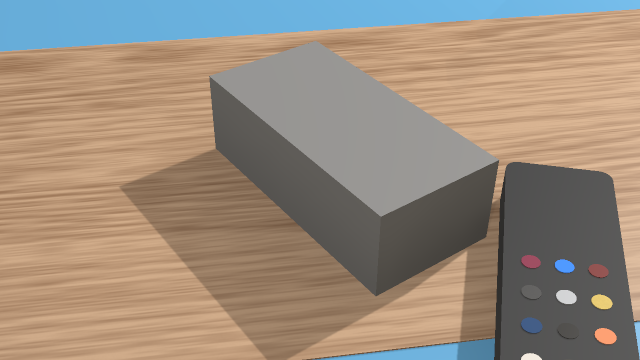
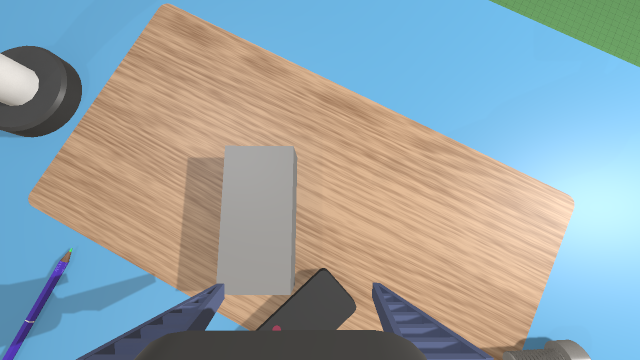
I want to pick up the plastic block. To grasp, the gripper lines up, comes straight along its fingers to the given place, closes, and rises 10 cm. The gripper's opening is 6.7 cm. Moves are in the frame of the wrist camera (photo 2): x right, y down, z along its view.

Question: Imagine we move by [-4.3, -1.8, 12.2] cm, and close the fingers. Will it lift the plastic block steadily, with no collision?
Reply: Yes.
